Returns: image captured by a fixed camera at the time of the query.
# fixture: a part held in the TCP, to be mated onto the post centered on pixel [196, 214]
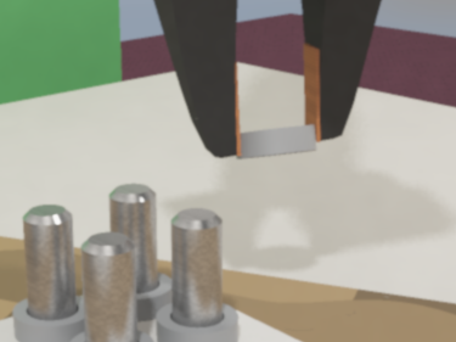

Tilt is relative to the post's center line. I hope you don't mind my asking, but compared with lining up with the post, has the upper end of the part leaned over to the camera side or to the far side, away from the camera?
Far side

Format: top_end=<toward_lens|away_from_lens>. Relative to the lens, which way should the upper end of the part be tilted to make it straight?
top_end=toward_lens

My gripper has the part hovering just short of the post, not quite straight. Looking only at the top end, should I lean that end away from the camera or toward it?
Toward the camera.

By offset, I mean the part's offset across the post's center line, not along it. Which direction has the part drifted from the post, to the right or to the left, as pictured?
It has drifted to the right.

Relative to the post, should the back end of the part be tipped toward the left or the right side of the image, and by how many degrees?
Toward the right side, 6 degrees

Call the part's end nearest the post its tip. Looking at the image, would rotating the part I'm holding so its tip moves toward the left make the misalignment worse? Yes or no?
No

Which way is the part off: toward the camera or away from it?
Away from the camera, 27.1 mm.

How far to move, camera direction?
27.1 mm toward the camera.

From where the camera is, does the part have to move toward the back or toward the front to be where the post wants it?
front
